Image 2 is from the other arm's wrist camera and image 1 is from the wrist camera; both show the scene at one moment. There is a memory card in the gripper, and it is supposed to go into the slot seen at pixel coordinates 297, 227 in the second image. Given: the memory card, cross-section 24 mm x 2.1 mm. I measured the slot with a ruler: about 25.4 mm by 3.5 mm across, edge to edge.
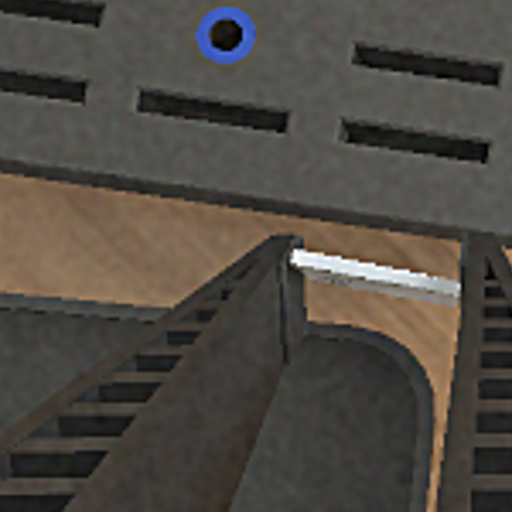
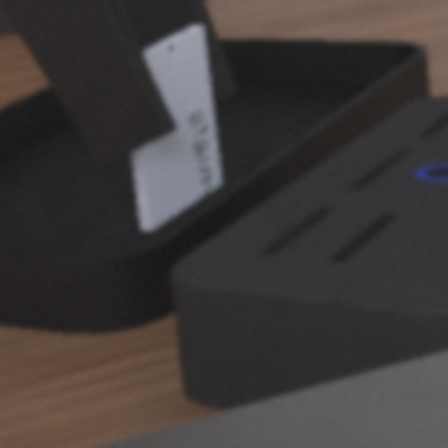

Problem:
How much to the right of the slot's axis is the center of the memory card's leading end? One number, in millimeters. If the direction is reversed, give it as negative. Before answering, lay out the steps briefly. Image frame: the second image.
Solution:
Bottom at (183, 206), slot at (297, 227)
Gap along the axis ≈ 1.7 mm
Pushed straight in, it lands at (184, 215)
Its miss has a component of 112.2 px left
Scale that way ≈ 5.39 px/mm
Offset = 112.2 / 5.39 = 20.8 mm
Answer: -20.8
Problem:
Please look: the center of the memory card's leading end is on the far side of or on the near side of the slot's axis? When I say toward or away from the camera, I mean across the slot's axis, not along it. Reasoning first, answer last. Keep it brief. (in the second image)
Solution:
Bottom at (183, 206), slot at (297, 227)
Gap along the axis ≈ 1.7 mm
Pushed straight in, it lands at (184, 215)
Its miss has a component of 25.3 px to the far side
Scale that way ≈ 1.81 px/mm
Offset = 25.3 / 1.81 = 14.0 mm
Answer: far side
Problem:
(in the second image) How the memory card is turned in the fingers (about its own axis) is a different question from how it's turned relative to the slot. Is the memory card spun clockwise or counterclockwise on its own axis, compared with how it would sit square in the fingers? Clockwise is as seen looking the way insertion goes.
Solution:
clockwise
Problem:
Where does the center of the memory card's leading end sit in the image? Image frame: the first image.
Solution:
(384, 287)
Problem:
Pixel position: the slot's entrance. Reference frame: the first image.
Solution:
(413, 141)
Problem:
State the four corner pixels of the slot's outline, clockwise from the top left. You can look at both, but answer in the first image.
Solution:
(340, 120), (489, 142), (486, 163), (337, 140)
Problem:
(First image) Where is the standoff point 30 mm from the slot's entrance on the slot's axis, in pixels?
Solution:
(403, 104)
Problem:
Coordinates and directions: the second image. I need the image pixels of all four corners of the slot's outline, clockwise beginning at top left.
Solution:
(255, 251), (321, 203), (337, 204), (272, 253)
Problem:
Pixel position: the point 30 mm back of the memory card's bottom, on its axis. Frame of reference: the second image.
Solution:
(164, 53)
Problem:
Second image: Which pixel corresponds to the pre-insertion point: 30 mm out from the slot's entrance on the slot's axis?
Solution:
(282, 65)
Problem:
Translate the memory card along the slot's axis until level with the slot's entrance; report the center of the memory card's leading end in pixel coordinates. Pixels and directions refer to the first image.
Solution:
(384, 288)
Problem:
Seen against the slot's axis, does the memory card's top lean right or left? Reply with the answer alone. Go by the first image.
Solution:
right
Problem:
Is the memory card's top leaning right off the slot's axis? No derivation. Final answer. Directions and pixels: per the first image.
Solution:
yes
